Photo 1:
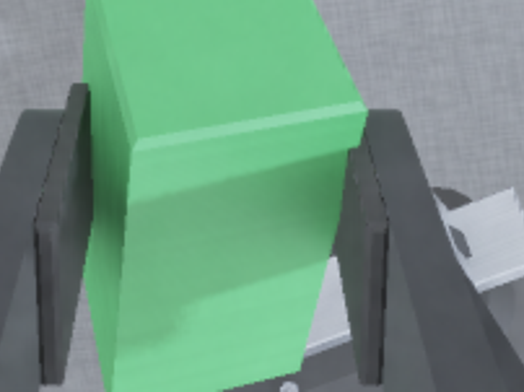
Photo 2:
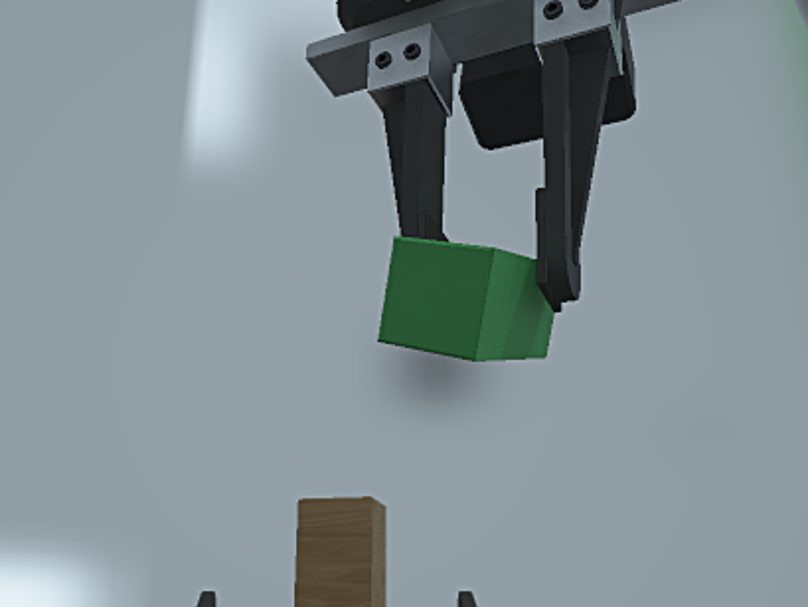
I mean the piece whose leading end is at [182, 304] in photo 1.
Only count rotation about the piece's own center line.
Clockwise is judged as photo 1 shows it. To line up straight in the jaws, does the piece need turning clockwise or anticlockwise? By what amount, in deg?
clockwise, 16°
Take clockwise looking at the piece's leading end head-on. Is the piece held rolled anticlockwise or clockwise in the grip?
clockwise
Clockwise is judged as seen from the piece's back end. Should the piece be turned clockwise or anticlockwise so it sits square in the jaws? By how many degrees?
clockwise, 16°
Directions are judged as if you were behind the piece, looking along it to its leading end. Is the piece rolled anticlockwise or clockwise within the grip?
anticlockwise
